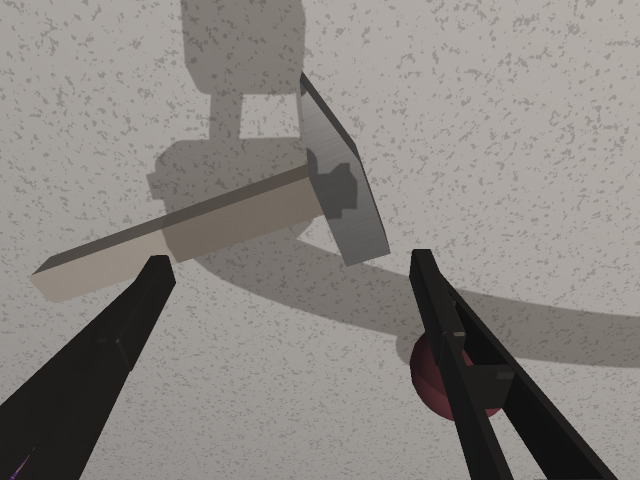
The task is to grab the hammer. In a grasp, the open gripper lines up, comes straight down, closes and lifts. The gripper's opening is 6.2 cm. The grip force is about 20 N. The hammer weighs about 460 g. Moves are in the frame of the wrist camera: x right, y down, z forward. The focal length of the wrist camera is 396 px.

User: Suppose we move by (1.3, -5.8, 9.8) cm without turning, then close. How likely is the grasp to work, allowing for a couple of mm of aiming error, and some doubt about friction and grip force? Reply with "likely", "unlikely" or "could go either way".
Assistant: could go either way
